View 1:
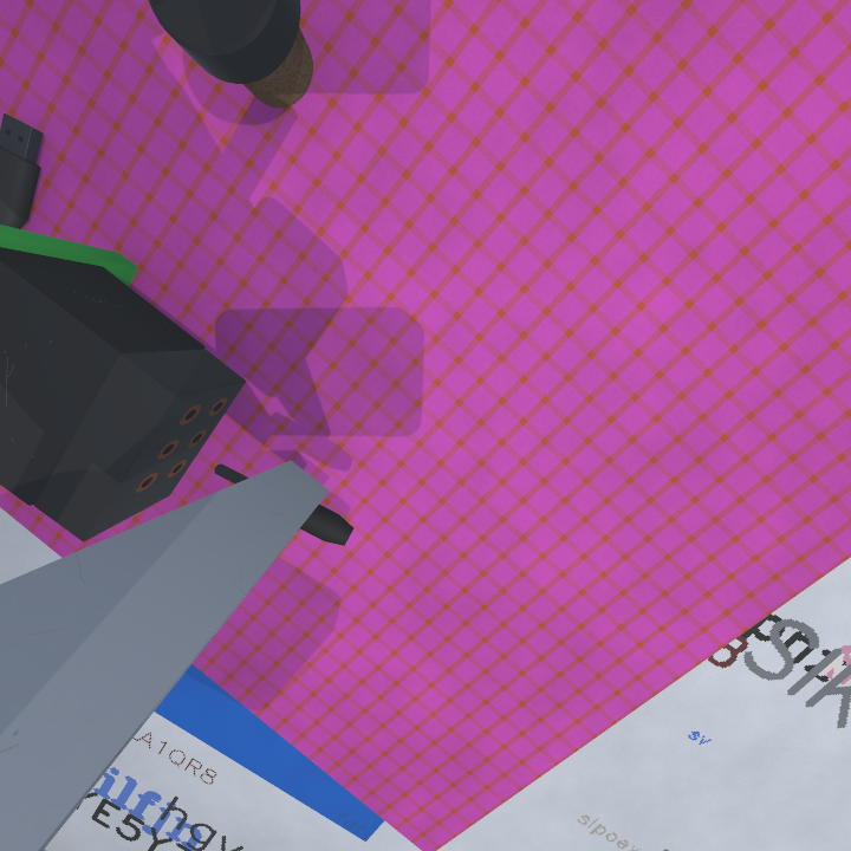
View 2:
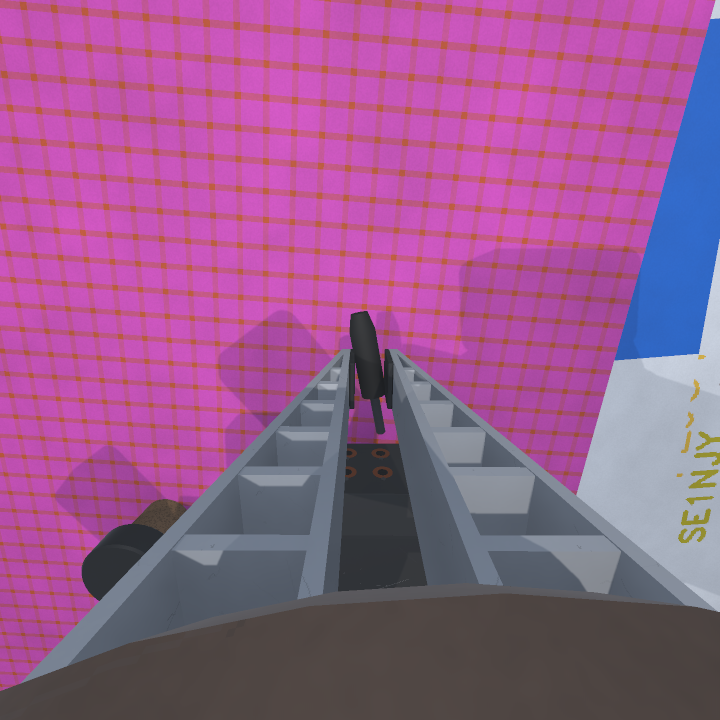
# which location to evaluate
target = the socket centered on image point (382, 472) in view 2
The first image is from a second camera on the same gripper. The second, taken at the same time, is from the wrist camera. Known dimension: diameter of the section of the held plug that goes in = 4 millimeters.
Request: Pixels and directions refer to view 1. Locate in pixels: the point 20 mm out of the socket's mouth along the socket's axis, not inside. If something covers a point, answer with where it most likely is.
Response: (216, 486)

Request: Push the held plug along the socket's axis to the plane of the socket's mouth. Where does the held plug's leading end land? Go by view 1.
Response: (183, 442)

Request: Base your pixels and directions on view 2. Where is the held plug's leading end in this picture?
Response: (381, 433)

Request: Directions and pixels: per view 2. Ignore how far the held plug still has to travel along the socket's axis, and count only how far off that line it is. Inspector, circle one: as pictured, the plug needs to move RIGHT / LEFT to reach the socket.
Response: Right

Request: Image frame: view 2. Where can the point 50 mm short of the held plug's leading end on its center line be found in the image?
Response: (360, 319)

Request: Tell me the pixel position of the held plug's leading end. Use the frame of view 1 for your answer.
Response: (217, 467)

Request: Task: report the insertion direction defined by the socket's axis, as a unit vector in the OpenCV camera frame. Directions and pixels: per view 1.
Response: [-0.78, -0.62, -0.06]

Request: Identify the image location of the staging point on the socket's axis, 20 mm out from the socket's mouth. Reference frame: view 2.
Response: (383, 428)

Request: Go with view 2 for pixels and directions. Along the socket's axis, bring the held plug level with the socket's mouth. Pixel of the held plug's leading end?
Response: (380, 462)

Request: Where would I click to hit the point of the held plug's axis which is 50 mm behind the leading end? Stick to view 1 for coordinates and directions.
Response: (343, 533)

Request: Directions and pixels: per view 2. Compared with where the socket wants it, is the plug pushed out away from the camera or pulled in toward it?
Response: Pushed out

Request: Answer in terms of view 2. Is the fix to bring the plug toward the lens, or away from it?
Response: Toward the lens, 7.3 mm.

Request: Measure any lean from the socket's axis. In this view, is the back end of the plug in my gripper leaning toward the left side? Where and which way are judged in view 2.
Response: Yes

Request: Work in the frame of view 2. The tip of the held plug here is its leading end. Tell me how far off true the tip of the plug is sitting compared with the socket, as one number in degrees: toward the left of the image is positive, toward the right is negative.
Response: -10.7°

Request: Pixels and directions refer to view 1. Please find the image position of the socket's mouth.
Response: (168, 449)

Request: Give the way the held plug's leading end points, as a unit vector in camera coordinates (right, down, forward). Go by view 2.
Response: [0.18, 0.95, 0.25]
